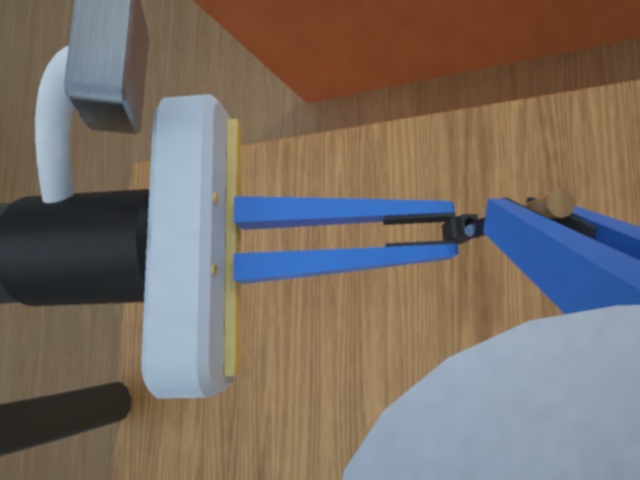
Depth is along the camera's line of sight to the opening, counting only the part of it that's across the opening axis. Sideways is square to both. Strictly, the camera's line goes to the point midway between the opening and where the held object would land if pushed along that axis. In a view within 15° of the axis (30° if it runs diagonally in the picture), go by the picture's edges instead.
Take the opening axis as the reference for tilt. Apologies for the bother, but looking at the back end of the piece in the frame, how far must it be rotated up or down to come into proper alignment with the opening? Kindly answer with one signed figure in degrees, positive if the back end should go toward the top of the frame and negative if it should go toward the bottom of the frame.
+4.5°

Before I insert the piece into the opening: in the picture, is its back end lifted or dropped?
Dropped

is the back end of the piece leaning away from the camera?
no

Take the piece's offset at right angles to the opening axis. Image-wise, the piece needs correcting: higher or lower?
Higher

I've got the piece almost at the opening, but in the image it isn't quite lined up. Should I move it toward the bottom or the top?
top

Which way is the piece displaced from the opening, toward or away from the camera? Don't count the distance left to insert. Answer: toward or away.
toward
